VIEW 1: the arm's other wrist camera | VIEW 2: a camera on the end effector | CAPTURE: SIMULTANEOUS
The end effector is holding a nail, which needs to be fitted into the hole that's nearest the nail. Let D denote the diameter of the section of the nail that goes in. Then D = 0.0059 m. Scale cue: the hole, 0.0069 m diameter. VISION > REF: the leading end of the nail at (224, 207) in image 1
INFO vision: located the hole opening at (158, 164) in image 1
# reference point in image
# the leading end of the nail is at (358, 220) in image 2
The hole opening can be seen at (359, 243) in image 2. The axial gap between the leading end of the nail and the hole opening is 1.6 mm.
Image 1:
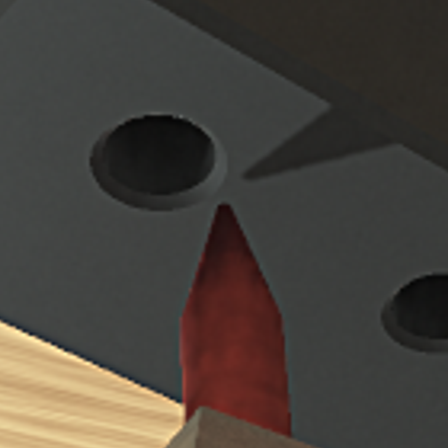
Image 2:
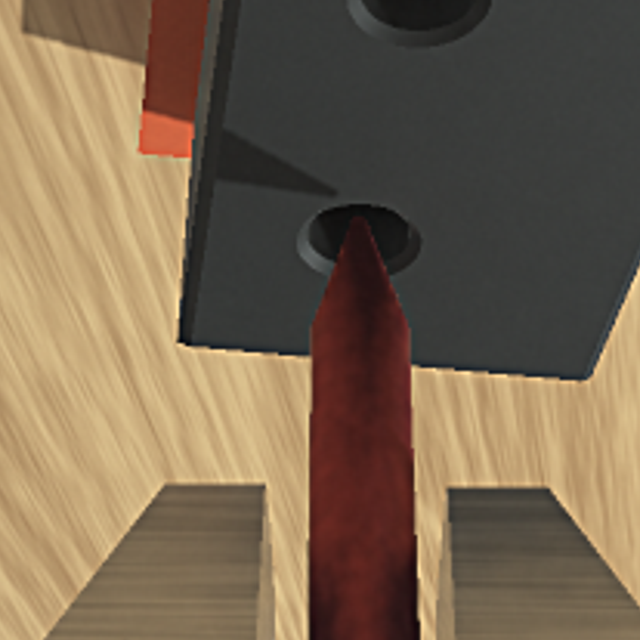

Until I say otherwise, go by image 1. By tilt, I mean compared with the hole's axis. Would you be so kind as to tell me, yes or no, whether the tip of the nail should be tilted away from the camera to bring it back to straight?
Yes
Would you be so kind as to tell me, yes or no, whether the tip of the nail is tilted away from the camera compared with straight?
No
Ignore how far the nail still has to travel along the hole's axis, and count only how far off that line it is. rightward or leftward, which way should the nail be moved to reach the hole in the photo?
leftward
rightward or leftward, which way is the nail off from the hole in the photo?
rightward
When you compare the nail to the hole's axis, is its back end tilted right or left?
Right
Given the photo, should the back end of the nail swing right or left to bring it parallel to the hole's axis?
Left
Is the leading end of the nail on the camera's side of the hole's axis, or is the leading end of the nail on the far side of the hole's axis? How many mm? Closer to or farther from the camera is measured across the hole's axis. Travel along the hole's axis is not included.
Far side, 2.0 mm
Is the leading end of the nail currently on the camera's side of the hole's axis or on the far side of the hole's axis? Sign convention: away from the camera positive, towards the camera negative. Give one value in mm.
+2.0
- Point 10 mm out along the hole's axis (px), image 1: (155, 289)
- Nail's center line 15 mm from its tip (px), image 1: (236, 410)
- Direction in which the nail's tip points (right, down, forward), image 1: [-0.05, -0.79, 0.61]
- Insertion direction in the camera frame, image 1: [0.00, -0.77, 0.64]
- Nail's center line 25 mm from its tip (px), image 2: (362, 566)
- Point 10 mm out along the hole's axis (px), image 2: (359, 370)
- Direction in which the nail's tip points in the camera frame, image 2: [0.01, -0.69, 0.72]
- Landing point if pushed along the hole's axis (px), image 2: (358, 200)
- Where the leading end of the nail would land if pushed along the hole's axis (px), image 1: (224, 188)
